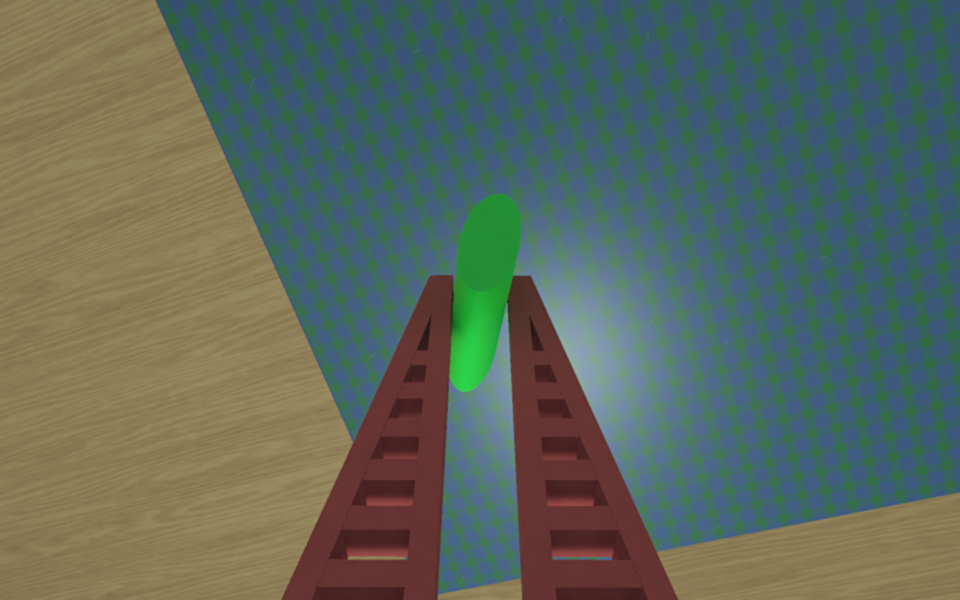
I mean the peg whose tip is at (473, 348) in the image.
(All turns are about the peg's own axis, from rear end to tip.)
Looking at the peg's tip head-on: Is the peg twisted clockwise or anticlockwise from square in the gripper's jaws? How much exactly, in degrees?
anticlockwise, 13°
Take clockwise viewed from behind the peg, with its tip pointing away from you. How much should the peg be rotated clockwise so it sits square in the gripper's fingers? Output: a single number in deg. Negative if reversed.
-13
